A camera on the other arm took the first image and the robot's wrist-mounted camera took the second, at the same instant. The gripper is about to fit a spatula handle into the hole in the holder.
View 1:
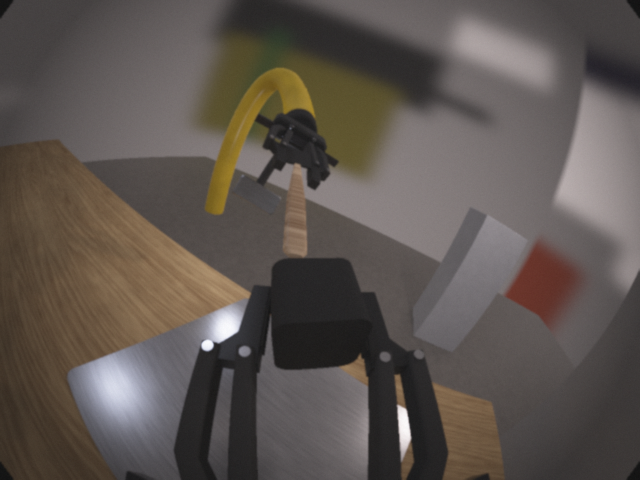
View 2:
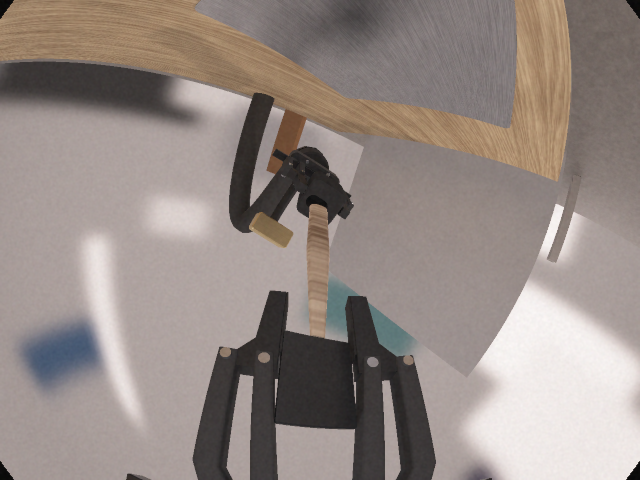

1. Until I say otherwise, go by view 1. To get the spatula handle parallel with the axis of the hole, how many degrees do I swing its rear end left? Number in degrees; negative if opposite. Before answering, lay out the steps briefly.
Leading end at (295, 256)
50 mm back along its center line: (295, 207)
If it were straight, that would be at (291, 214)
The difference has a component of 4.8 px right
At about 1.32 px/mm, that's 4.8 / 1.32 = 3.6 mm
Its rear end leans asin(3.6 / 50) = 4° that way, so its leading end points left
Answer: 4
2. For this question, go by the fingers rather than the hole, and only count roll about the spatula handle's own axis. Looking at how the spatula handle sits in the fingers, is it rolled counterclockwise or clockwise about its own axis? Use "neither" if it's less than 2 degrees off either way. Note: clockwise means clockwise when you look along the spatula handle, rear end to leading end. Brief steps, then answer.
Across its leading end, its midline runs from (287, 254) to (302, 257)
Square in the fingers, that would run from (288, 253) to (301, 259)
So it's rolled about 15° clockwise
Answer: Clockwise
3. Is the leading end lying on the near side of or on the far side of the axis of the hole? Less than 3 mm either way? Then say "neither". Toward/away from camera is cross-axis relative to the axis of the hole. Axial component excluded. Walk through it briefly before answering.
View 1: leading end at (295, 256), hole at (304, 281)
View 2: leading end at (318, 206), hole at (316, 204)
Let g be the gap along the axis, d the offset away from view 1's camera, and s the offset to the right in view 1
s ≈ -3.5 mm
In view 1 it looks 15.7 mm out along the axis: 0.72 g - 0.7 d - 0.01 s = 15.7
In view 2 it looks 1.3 mm across the axis (right is positive): 0.69 d + 0.73 s = 1.3
Solving: g = 27.2 mm, d = 5.6 mm
Answer: Far side
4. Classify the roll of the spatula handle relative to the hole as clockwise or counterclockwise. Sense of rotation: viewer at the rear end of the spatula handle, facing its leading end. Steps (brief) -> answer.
Across its leading end, its midline runs from (287, 254) to (302, 257)
Matched to the hole, that would run from (287, 256) to (302, 256)
So it's rolled about 14° counterclockwise
Answer: Counterclockwise
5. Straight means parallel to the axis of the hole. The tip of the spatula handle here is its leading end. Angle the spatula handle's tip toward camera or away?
toward
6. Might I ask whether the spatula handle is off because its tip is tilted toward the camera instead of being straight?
No
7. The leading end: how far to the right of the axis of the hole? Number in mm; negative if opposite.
-3.5
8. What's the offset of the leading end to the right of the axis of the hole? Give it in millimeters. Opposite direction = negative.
-3.5
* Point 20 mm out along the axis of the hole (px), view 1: (301, 256)
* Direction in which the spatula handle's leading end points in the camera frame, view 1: [0.06, 0.68, -0.73]
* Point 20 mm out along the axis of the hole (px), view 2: (317, 211)
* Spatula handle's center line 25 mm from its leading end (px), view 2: (318, 221)
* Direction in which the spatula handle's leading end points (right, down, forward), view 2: [0.00, -0.56, 0.83]
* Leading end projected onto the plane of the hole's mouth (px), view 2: (317, 197)
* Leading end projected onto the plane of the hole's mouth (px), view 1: (298, 290)
